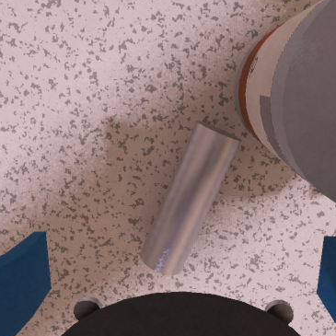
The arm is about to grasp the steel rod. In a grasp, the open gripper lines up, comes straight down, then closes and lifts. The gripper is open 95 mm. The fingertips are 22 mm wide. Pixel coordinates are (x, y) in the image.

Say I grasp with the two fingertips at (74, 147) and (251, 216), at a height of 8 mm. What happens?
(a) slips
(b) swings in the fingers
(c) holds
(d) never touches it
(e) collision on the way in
c
